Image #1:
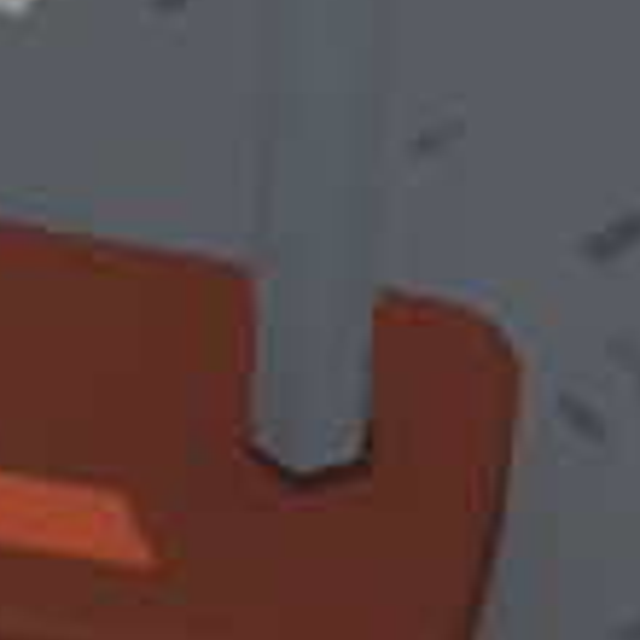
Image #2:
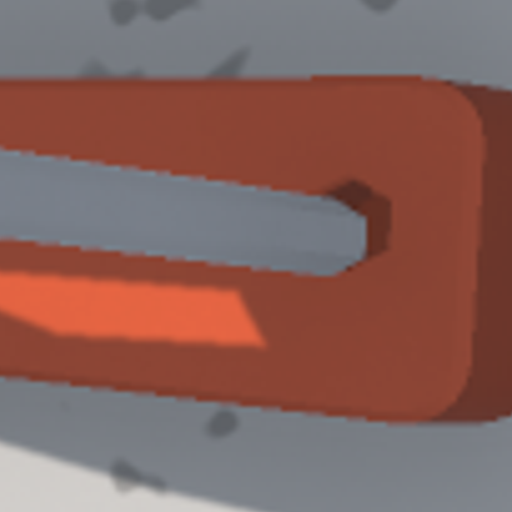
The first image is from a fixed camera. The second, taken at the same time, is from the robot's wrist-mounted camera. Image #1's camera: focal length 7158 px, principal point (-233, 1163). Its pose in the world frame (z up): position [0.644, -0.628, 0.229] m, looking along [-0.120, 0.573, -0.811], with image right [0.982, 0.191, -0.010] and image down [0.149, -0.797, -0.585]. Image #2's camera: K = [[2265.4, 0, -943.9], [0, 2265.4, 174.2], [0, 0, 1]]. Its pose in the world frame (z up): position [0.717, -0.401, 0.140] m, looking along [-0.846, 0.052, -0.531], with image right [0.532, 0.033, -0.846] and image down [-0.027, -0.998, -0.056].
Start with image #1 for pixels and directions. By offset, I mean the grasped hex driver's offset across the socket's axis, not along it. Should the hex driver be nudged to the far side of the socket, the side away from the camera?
Yes
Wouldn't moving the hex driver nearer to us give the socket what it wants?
No
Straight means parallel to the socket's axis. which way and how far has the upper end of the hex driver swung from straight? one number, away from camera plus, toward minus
+2°
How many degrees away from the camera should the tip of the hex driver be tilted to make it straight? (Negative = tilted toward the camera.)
2°
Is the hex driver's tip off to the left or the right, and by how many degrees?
The right, 2°
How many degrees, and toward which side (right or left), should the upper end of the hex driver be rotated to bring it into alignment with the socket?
2° to the right
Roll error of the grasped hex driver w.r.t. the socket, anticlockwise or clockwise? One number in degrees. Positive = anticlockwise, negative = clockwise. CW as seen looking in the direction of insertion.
2
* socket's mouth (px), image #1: (313, 437)
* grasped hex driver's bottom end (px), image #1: (310, 434)
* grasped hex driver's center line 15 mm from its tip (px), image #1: (317, 214)
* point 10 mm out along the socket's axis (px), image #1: (324, 299)
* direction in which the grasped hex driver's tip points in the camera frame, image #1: [0.03, 0.62, 0.79]
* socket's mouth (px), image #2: (346, 223)
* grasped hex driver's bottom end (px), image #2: (334, 238)
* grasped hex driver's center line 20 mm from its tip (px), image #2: (174, 216)
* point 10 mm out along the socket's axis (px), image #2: (273, 217)
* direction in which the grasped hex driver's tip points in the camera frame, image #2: [0.86, 0.09, 0.50]
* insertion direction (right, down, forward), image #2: [0.85, 0.06, 0.53]
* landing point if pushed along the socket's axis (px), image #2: (345, 238)
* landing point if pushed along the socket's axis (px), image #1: (308, 456)
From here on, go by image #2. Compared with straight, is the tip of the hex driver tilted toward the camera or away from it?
The tip is tilted 2° toward the camera.
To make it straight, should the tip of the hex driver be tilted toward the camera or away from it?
The tip should be tilted 2° away from the camera.
